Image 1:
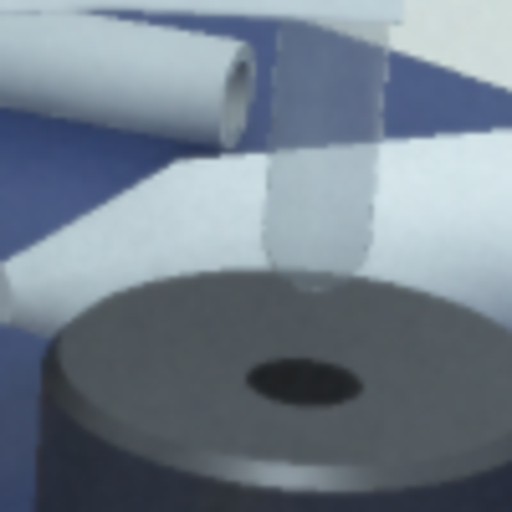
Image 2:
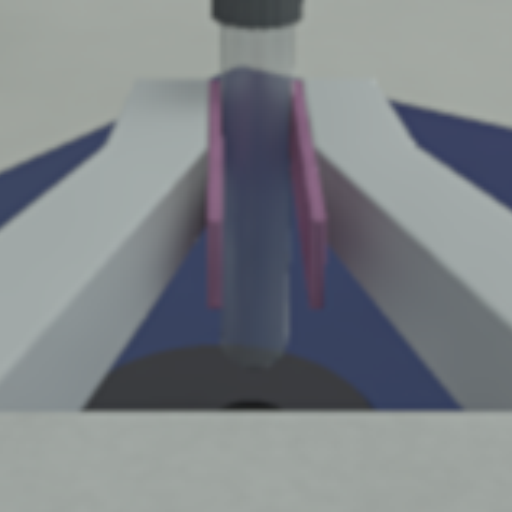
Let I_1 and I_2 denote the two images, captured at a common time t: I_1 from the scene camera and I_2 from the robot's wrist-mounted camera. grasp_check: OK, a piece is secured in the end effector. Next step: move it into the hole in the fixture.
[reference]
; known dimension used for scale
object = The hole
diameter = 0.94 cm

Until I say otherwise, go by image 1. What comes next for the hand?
It's lined up and straight, so slide it straight in.
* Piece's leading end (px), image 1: (312, 285)
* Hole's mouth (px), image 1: (304, 382)
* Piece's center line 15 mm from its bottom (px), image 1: (327, 103)
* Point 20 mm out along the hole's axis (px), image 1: (324, 144)
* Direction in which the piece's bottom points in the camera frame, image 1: [-0.06, 0.86, 0.50]
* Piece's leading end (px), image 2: (253, 363)
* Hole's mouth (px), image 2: (251, 420)
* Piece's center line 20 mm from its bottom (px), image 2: (254, 219)
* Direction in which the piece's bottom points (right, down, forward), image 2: [0.00, 0.94, 0.33]
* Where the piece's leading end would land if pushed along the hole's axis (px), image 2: (252, 420)
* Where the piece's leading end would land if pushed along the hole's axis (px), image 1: (304, 383)
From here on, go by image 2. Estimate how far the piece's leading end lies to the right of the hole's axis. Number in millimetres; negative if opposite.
+0.1
